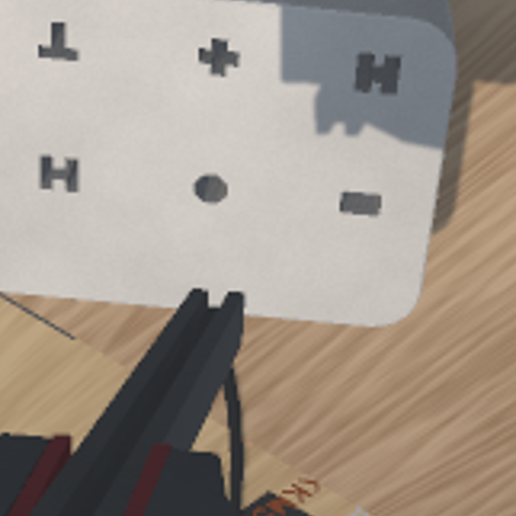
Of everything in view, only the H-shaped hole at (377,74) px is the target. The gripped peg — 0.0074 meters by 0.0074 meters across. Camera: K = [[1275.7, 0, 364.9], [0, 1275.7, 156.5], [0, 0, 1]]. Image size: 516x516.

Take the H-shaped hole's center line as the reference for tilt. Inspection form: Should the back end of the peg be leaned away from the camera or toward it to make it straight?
The back end should be leaned 20° away from the camera.
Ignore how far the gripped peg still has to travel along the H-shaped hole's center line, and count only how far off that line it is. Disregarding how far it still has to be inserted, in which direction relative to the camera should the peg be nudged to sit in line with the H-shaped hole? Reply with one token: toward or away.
toward
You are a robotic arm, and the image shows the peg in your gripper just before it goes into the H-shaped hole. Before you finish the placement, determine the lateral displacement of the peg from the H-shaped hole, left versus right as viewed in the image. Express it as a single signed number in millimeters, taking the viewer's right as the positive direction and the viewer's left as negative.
-22.7 mm
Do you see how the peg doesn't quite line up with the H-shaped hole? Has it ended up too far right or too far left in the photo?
It's ended up too far left.
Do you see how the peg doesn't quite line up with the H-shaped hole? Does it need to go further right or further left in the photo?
It needs to go further right.
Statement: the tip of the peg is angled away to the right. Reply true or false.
true
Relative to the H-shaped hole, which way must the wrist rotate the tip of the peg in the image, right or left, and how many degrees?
Left, 4 degrees
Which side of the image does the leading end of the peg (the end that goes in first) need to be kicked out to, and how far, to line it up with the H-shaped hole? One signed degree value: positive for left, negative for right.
4°
